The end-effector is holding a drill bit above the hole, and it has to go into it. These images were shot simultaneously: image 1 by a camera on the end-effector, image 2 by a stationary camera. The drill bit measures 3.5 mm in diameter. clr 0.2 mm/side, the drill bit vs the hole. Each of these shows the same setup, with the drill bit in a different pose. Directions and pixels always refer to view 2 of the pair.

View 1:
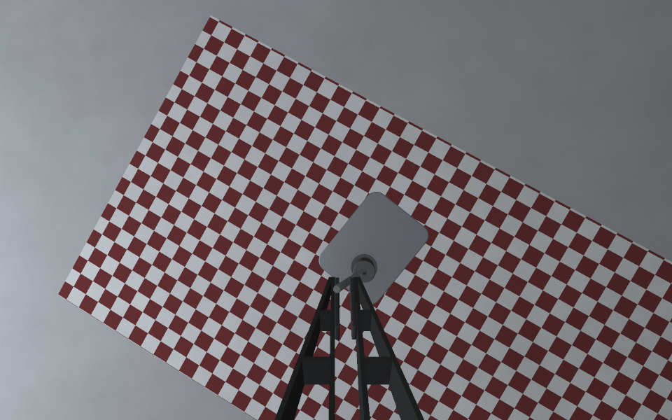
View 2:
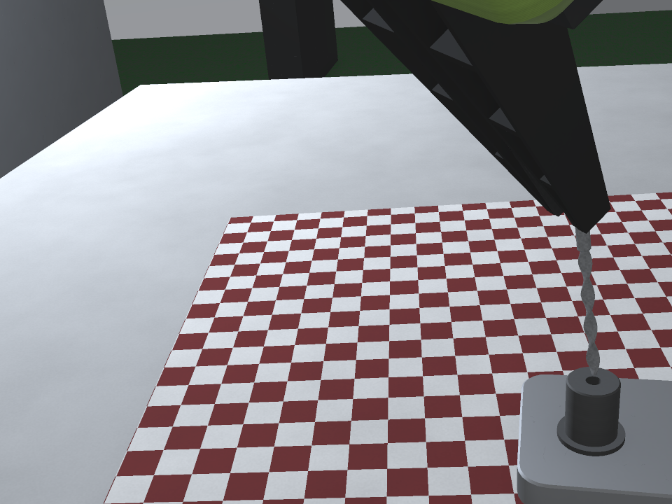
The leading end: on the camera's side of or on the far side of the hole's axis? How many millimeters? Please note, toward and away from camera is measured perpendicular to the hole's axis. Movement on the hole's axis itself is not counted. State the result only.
far side, 1.1 mm
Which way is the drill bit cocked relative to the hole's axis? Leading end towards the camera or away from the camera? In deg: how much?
towards, 10 degrees

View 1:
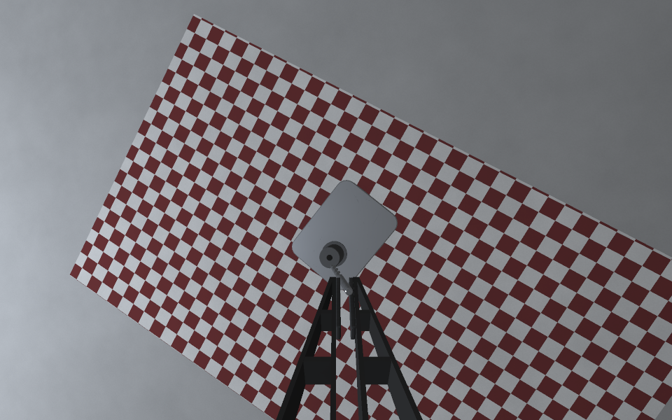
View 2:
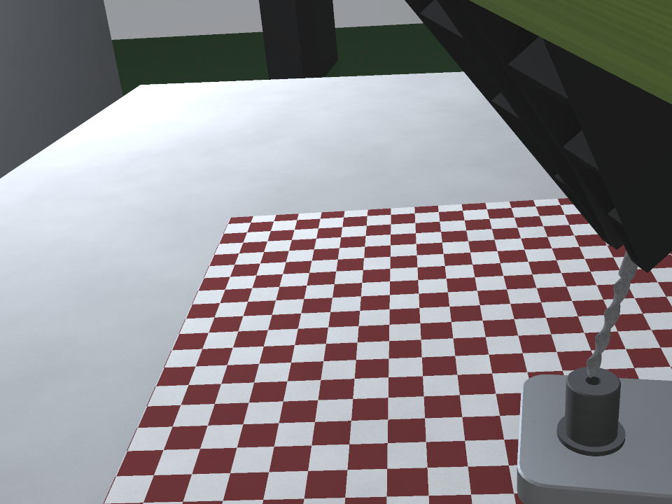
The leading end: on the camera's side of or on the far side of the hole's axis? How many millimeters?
camera's side, 5.7 mm
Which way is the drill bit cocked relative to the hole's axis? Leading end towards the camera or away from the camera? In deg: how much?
away, 13 degrees

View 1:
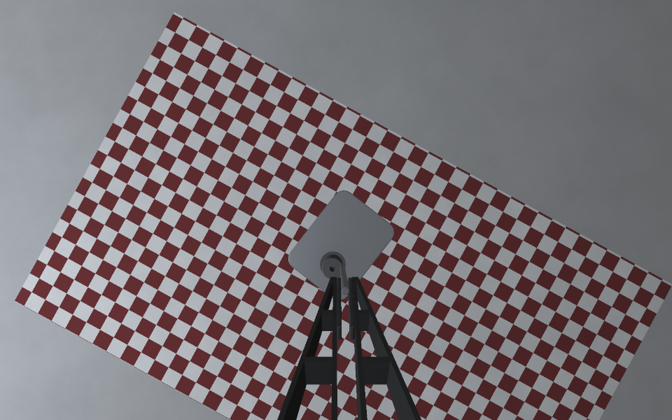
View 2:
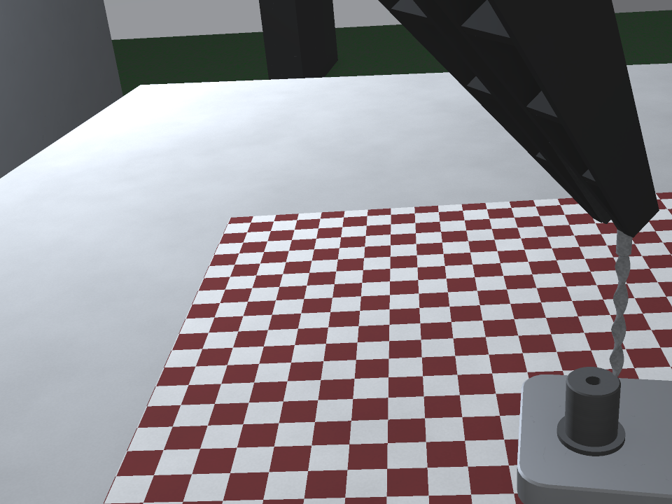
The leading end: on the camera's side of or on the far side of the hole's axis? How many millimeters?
camera's side, 3.6 mm
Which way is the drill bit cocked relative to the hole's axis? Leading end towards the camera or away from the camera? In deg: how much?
0 degrees
